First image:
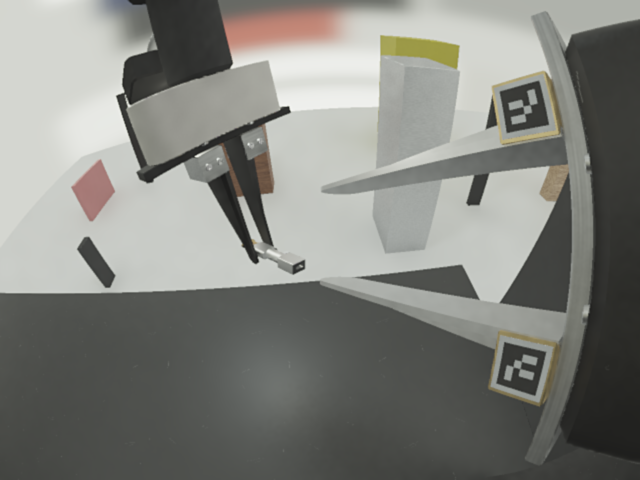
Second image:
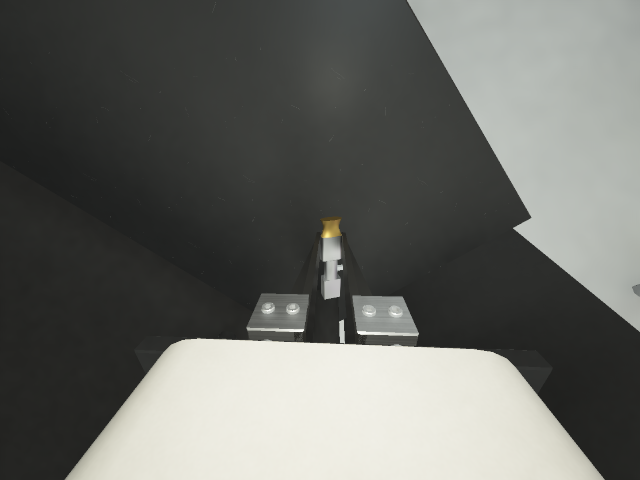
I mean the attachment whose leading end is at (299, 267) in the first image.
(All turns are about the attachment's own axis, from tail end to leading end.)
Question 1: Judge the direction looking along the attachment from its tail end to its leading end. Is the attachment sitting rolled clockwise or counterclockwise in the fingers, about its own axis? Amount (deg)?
18 deg counterclockwise
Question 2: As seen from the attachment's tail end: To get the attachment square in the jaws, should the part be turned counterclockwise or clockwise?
Clockwise
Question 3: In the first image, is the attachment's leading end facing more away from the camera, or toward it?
Toward
